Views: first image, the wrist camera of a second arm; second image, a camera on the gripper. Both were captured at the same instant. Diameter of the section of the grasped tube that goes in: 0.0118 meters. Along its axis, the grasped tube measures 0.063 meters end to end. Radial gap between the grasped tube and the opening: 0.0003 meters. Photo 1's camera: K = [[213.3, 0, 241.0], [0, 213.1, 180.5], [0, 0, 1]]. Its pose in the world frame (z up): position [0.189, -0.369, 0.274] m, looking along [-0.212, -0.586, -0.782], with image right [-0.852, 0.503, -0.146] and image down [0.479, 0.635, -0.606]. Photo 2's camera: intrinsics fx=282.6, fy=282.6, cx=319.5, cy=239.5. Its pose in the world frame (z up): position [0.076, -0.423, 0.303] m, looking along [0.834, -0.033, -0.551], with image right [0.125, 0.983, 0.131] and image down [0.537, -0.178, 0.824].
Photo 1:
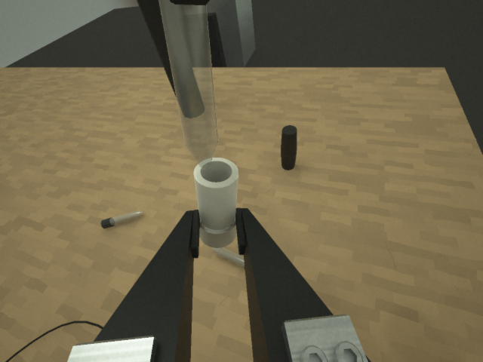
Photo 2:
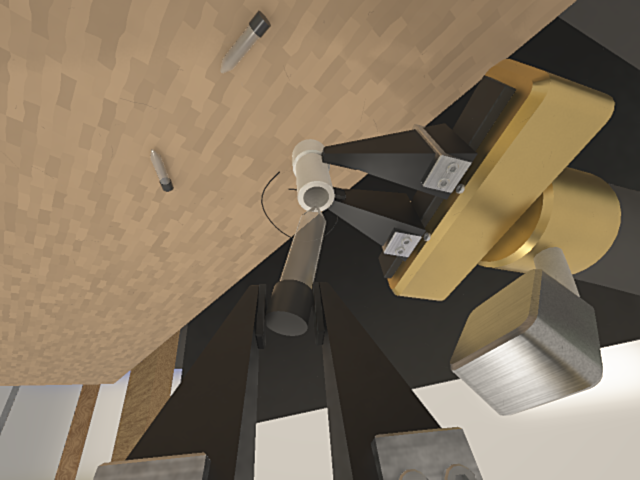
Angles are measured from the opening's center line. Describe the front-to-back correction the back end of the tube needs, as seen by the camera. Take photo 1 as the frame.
Leaning toward the camera

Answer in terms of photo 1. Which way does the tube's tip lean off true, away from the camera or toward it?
Toward

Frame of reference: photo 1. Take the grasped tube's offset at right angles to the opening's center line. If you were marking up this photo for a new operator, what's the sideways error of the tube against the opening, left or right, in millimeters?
Left, 4 mm

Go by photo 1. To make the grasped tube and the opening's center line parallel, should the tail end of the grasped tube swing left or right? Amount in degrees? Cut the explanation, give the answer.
right, 3°

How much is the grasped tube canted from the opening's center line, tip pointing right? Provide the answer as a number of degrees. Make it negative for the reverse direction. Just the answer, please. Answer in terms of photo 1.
+3

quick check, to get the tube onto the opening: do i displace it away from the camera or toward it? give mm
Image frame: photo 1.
away from the camera, 1 mm

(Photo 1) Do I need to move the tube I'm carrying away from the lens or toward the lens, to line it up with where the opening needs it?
I need to move it away from the lens.
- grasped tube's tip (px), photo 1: (205,167)
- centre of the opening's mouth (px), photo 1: (216,171)
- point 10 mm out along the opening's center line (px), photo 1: (215,150)
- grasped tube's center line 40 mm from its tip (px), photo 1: (188,42)
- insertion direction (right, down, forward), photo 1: [-0.06, 0.70, 0.71]
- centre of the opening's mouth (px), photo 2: (316,197)
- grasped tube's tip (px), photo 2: (316,208)
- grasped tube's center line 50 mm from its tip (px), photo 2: (294,291)
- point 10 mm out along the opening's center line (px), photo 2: (318,210)
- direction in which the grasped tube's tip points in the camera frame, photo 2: [0.15, -0.67, 0.73]
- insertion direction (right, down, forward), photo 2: [-0.10, -0.67, 0.73]
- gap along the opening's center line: 0.3 cm
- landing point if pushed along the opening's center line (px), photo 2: (315,204)
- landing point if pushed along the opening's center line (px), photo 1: (205,172)

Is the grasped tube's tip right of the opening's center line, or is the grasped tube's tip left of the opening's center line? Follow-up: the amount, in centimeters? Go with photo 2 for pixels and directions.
left, 0.1 cm

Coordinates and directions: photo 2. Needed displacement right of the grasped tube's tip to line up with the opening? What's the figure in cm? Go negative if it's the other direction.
+0.1
